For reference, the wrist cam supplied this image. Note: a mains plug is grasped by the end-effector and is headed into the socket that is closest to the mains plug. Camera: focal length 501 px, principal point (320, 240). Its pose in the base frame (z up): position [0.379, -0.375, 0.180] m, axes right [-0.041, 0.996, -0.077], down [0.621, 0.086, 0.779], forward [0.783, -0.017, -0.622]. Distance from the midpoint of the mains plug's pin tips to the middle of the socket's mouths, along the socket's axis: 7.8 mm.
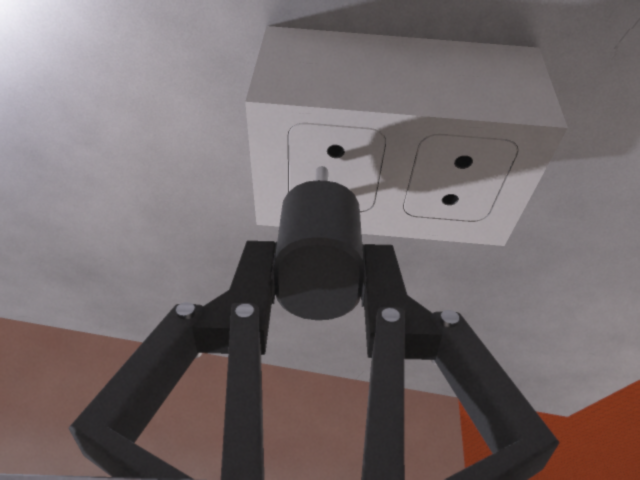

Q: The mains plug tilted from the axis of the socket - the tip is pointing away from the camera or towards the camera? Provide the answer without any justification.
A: Away

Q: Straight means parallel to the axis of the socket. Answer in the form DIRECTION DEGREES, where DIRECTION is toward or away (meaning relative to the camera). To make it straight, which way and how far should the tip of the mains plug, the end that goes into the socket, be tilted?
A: toward 12

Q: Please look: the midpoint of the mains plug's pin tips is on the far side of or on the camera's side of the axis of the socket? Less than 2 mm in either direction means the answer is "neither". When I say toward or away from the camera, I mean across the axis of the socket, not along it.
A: Far side

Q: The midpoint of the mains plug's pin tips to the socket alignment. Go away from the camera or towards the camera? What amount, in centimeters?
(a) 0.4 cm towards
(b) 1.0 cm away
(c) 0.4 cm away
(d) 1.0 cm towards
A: a

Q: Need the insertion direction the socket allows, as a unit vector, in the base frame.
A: [0.00, 0.00, -1.00]

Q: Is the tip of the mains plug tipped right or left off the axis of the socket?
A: Left

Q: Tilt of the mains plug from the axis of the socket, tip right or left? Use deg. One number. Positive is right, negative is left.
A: -3

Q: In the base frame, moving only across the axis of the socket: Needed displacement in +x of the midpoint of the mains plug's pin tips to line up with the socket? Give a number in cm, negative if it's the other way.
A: -0.4

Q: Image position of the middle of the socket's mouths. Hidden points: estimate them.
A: (334, 171)

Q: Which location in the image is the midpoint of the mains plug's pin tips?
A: (321, 193)

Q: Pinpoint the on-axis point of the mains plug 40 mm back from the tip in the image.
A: (319, 269)

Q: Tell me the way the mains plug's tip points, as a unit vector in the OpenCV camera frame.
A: [0.02, -0.63, 0.77]

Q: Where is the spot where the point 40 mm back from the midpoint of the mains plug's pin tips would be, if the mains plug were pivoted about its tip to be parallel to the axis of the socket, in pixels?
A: (311, 287)

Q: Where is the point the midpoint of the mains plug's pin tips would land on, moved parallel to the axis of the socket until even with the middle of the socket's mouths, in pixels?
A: (322, 178)

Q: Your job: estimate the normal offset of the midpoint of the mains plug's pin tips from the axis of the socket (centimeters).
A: 0.6 cm
